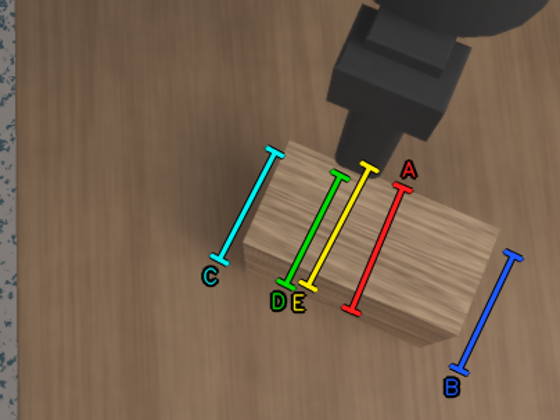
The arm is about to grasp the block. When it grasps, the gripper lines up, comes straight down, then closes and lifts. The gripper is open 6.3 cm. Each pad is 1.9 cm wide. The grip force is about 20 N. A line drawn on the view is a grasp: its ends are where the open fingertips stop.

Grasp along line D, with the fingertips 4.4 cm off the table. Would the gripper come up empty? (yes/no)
no
